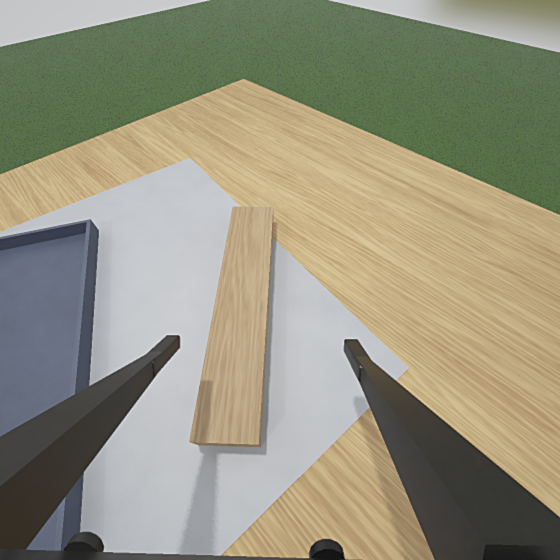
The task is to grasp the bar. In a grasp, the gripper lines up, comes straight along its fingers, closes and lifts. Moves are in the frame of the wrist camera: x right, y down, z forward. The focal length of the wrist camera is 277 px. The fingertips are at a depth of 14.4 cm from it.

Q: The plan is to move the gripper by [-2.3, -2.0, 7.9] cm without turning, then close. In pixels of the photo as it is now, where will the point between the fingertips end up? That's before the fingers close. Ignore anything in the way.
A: [239, 296]

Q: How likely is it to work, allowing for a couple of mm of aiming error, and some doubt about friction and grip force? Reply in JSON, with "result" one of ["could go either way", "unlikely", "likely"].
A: {"result": "could go either way"}
